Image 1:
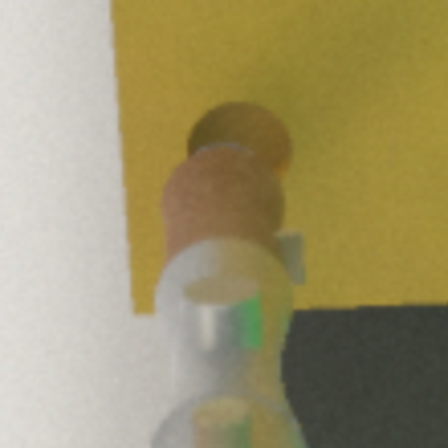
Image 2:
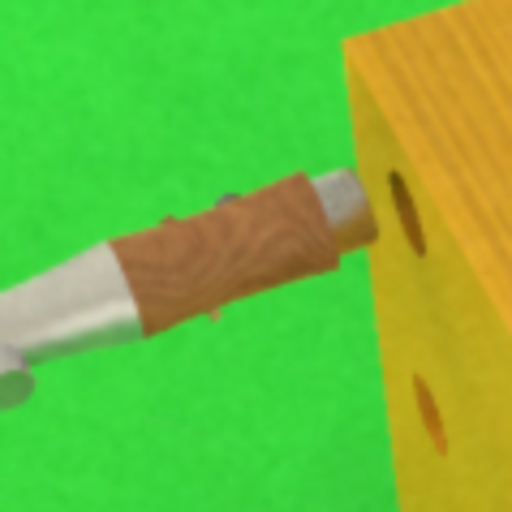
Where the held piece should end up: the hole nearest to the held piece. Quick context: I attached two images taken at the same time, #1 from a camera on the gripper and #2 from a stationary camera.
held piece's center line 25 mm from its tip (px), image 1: [224, 280]
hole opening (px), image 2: [407, 213]
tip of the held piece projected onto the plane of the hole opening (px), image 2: [399, 192]
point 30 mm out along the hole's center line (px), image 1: [229, 261]
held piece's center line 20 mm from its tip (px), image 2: [204, 261]
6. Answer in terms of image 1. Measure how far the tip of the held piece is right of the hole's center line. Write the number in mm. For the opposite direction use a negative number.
-1
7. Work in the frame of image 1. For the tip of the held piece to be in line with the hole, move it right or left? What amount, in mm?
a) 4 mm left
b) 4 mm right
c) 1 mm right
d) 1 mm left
c
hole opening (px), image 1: [239, 151]
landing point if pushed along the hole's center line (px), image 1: [224, 170]
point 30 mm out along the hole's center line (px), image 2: [167, 292]
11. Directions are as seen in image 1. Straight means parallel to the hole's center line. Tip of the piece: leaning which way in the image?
Left
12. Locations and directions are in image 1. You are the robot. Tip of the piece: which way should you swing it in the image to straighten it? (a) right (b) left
a
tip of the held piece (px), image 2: [363, 204]
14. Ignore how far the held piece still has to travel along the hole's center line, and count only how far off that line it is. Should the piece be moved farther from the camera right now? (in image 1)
No
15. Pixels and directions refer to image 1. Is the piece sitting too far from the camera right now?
Yes
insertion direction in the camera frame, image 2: [0.87, -0.32, 0.37]
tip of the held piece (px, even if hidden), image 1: [223, 186]
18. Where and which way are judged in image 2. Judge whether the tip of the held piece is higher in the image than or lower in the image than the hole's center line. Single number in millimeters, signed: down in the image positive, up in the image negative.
-3
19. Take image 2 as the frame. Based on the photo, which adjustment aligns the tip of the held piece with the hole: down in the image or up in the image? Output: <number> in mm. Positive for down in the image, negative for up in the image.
3
